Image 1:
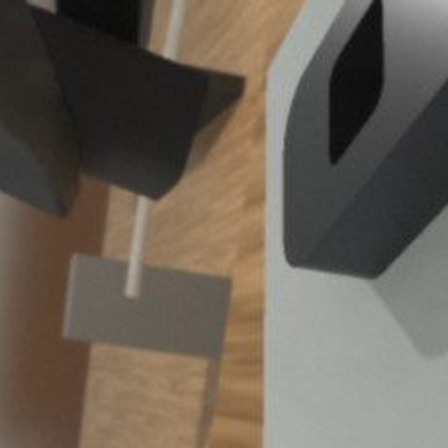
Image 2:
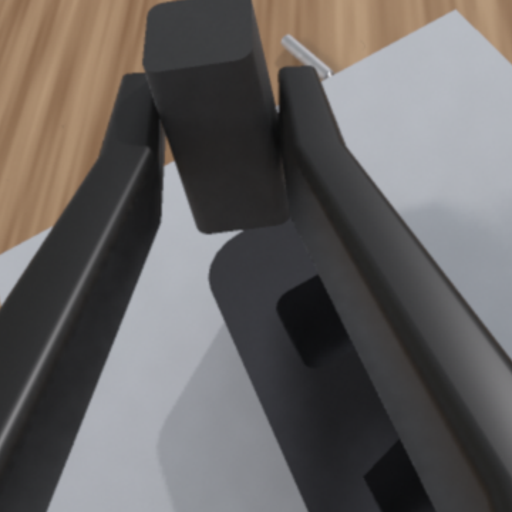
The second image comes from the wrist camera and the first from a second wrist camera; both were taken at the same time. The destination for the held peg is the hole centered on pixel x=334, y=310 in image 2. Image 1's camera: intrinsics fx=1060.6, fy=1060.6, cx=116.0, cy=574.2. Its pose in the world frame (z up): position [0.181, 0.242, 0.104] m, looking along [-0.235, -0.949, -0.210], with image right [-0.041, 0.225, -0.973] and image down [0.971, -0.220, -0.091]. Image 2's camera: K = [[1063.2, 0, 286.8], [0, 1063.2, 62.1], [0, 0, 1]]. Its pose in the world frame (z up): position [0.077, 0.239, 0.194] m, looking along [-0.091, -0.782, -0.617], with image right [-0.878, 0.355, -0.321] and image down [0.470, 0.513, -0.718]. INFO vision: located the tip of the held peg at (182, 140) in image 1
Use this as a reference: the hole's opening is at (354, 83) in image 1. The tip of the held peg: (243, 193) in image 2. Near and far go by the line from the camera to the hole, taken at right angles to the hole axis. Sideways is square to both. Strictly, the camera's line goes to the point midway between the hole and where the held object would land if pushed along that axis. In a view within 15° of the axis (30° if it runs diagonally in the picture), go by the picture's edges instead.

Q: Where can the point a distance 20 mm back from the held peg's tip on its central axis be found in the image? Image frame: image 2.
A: (220, 111)
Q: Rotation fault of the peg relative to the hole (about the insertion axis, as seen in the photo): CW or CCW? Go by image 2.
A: CW
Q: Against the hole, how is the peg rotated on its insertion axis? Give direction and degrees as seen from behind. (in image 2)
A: Clockwise 20°
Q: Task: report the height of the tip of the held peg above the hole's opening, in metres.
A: 0.0221
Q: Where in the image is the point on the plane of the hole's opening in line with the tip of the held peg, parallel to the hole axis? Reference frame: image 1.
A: (315, 165)
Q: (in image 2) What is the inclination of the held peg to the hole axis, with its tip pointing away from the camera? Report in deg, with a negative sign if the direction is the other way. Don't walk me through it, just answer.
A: 4
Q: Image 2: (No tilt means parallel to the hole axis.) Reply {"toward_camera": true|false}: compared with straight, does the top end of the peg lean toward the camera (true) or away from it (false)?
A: {"toward_camera": true}
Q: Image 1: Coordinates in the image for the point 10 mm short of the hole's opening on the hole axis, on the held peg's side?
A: (290, 70)
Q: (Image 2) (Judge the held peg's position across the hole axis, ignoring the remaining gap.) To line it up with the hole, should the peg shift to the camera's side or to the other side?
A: the camera's side
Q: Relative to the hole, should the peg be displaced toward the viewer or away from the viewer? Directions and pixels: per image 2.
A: Toward the viewer
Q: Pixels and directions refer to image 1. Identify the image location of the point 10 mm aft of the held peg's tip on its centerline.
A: (121, 117)
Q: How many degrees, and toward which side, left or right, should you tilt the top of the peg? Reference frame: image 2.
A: 9 degrees, left
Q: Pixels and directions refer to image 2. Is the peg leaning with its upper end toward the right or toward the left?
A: Its upper end is leaning toward the right.
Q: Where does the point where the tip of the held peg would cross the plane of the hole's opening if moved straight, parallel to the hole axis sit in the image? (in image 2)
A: (284, 269)
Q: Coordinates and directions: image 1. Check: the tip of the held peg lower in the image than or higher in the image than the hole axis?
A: Lower
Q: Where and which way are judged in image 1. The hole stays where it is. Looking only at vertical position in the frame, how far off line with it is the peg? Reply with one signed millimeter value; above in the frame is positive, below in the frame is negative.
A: -12.2 mm
